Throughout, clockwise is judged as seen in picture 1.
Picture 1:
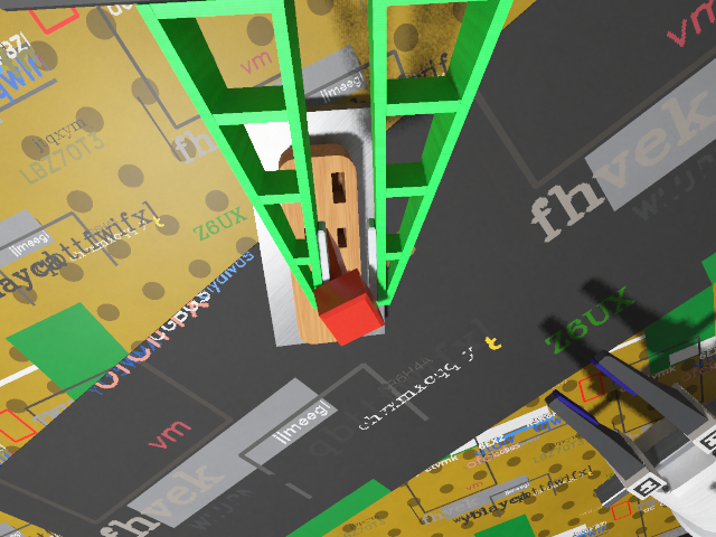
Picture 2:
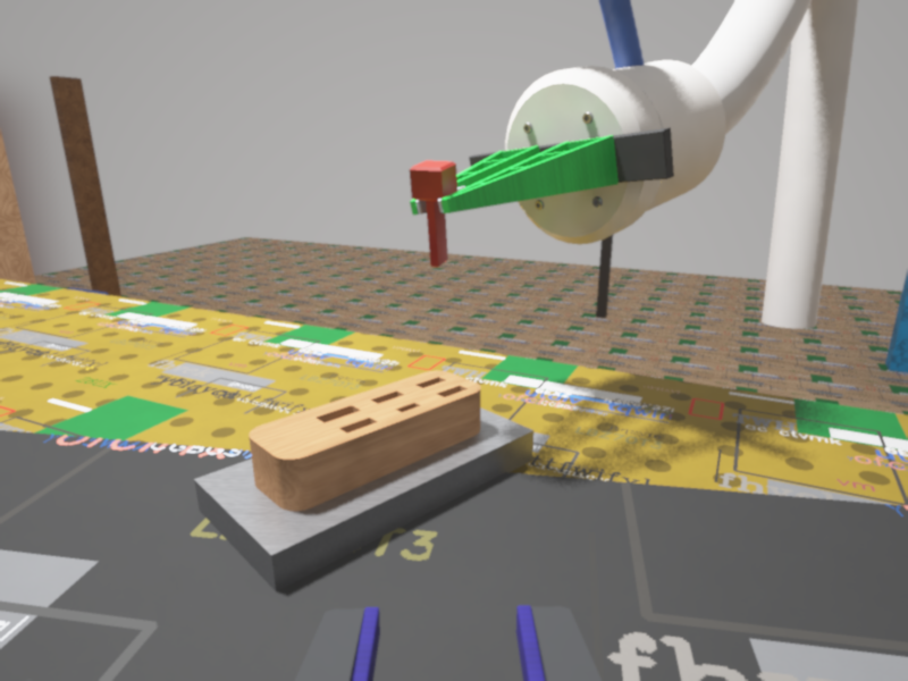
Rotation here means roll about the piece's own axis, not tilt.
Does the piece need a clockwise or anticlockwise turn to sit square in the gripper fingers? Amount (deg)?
Clockwise, 21°
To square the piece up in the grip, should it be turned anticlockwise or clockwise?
Clockwise
